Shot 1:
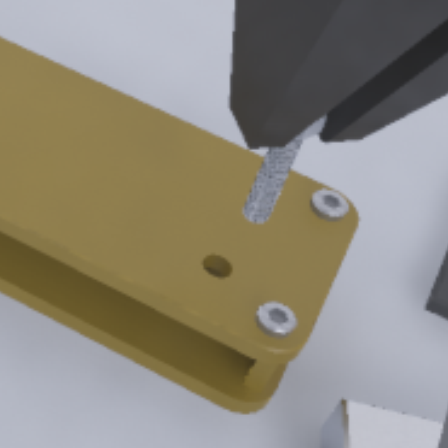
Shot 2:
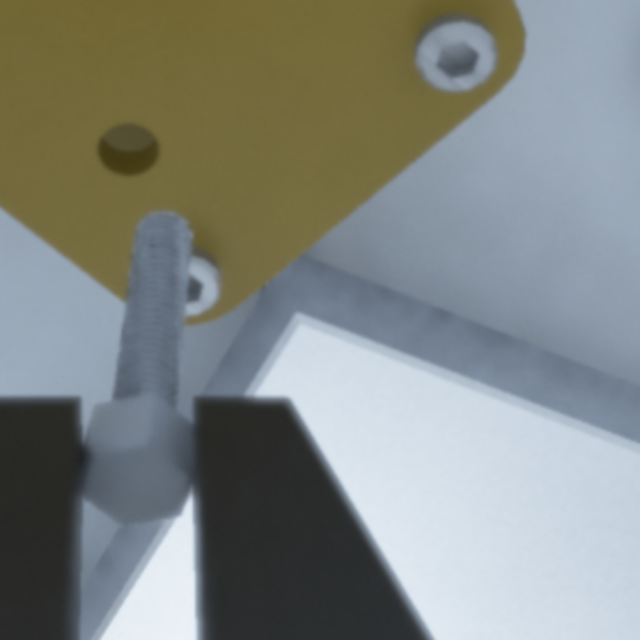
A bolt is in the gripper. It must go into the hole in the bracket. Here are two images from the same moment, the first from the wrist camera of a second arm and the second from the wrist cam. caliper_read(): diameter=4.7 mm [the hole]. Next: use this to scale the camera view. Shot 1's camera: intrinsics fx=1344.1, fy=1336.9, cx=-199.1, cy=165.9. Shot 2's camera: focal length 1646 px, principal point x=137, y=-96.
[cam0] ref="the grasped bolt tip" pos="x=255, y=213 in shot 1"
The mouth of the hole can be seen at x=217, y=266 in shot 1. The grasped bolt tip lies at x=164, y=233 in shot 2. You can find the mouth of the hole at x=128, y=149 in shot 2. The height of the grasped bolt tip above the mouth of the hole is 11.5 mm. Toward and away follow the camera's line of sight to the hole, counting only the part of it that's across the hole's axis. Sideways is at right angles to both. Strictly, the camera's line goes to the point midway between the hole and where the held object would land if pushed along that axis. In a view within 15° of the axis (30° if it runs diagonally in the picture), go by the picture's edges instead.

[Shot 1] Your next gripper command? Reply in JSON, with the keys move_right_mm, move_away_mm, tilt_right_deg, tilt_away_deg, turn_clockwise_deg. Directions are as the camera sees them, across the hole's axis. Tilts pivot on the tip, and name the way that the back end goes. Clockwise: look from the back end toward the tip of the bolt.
{"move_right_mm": -1.5, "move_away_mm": -2.4, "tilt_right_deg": 3, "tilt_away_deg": 3, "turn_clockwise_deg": 0}
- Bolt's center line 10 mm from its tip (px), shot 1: x=274, y=170
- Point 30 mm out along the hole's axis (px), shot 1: x=284, y=135
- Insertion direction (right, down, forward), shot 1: [-0.09, 0.67, 0.73]
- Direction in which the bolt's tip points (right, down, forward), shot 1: [-0.02, 0.66, 0.75]
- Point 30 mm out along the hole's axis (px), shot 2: x=118, y=429
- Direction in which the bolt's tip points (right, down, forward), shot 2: [0.08, -0.42, 0.91]
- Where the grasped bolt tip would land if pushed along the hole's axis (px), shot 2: x=164, y=141
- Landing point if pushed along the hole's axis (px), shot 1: x=231, y=260
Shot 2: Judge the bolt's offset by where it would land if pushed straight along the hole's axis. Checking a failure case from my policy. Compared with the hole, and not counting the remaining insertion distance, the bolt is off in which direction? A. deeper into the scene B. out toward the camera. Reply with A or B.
B
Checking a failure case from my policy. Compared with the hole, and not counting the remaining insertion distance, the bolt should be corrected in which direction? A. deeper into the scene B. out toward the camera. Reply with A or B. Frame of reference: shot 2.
A
